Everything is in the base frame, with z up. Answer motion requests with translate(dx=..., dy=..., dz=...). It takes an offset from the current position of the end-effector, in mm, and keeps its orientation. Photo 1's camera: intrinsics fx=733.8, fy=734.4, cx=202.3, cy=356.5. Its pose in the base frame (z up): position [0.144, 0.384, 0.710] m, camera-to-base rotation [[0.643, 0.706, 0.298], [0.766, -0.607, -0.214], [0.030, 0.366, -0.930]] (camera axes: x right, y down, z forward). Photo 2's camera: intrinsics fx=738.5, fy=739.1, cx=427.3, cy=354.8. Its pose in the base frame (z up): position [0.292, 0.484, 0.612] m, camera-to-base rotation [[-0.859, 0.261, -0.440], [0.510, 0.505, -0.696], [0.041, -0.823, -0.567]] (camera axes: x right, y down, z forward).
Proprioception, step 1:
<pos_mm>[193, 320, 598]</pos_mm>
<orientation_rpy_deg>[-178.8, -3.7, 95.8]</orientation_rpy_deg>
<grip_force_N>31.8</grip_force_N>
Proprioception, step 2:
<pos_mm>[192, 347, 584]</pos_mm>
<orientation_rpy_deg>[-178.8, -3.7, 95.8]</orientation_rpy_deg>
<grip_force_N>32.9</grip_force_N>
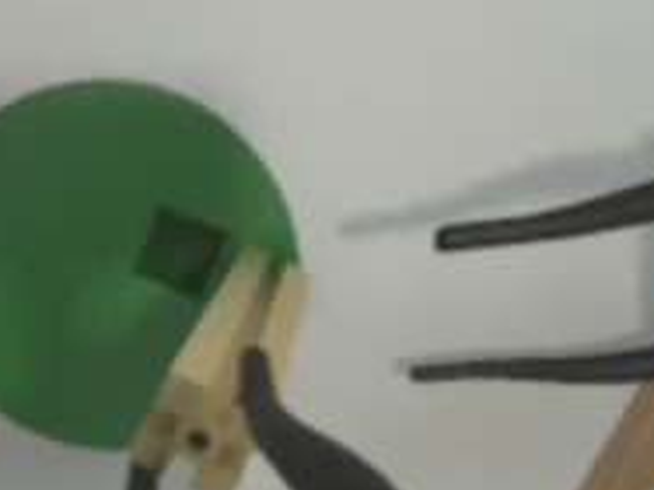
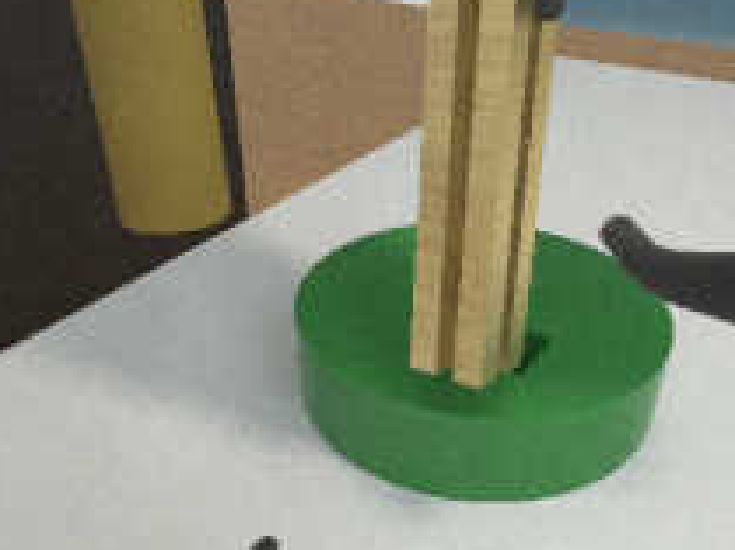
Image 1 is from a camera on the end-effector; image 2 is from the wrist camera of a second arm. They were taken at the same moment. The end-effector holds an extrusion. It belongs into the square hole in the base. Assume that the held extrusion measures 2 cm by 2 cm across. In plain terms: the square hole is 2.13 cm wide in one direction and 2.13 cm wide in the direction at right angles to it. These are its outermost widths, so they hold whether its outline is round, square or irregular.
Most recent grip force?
32.9 N
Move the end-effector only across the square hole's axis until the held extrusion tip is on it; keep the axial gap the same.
translate(dx=-22, dy=-13, dz=0)
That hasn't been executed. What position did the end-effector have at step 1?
[193, 320, 598]
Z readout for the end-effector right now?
584
